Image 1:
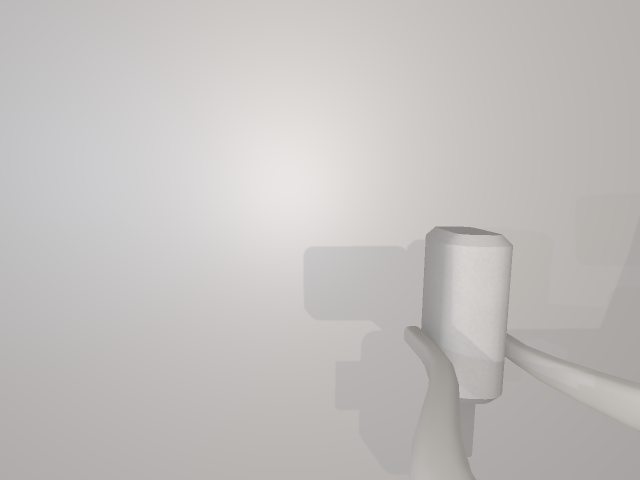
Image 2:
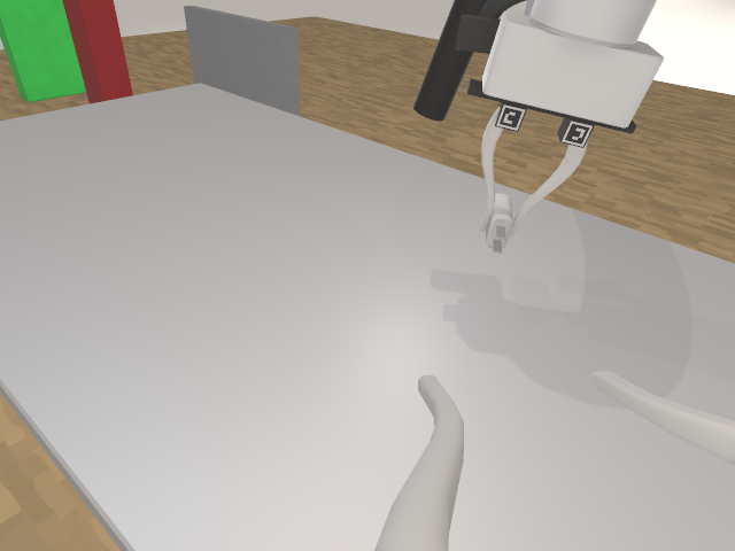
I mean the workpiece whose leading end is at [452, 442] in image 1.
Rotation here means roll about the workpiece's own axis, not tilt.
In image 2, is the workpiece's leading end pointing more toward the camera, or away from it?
toward
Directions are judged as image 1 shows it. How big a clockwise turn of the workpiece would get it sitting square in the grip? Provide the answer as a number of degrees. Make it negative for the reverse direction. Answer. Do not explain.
-7
